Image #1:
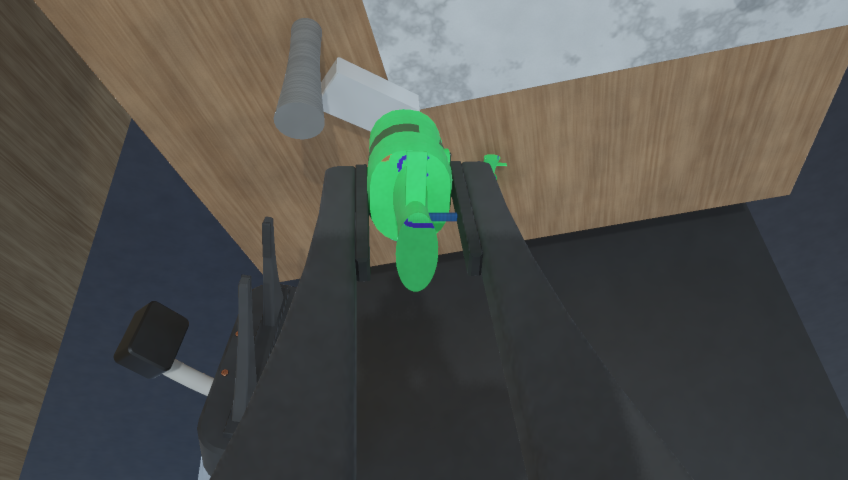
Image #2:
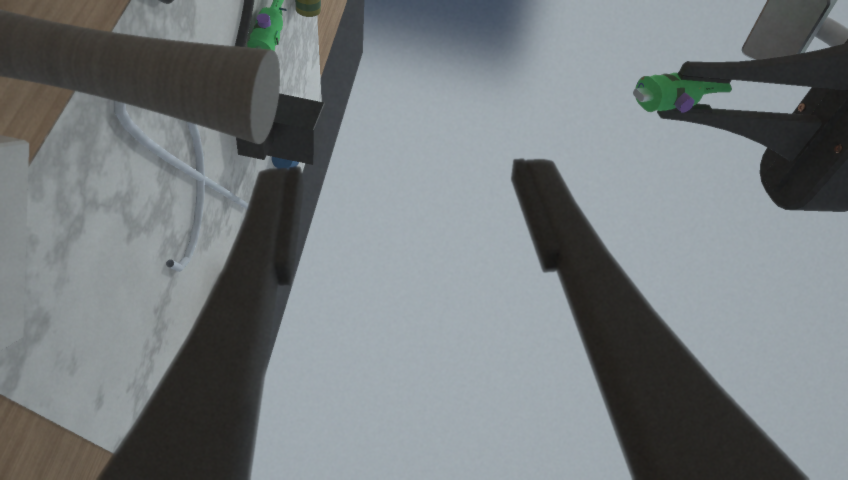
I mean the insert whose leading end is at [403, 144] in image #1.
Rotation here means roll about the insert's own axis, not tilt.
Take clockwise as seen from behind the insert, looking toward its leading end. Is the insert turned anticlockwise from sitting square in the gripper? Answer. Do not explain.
no
